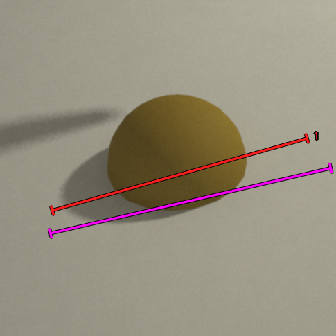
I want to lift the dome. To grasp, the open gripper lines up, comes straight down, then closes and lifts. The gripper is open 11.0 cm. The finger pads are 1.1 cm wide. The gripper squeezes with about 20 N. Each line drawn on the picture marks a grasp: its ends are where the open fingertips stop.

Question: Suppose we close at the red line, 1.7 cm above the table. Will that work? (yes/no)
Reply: no
